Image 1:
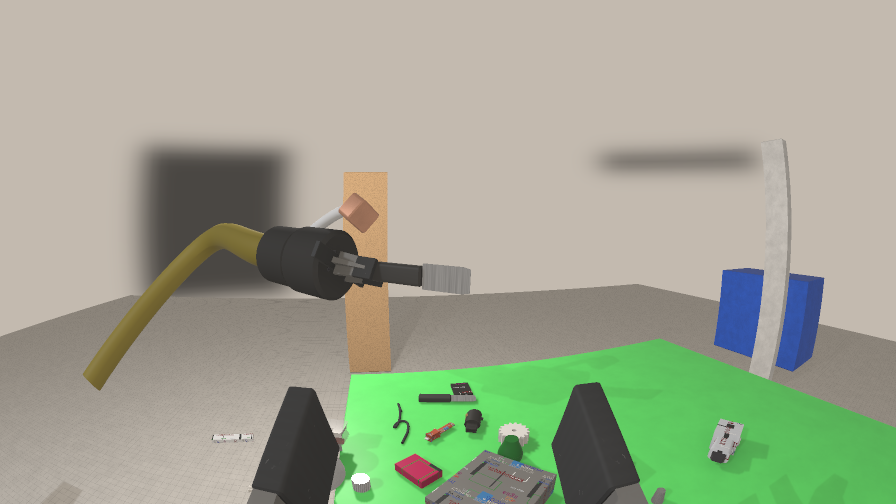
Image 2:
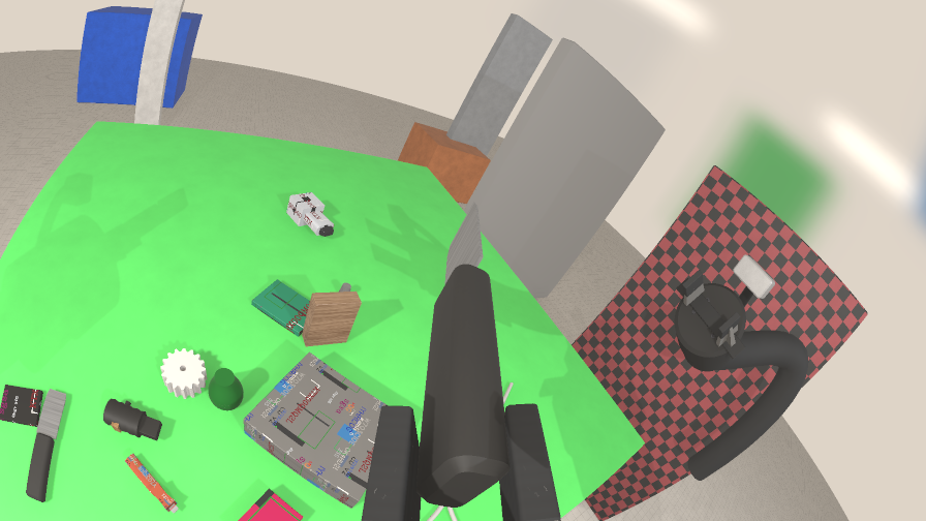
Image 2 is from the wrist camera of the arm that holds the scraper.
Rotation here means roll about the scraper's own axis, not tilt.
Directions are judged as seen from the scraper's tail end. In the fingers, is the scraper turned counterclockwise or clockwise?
Clockwise
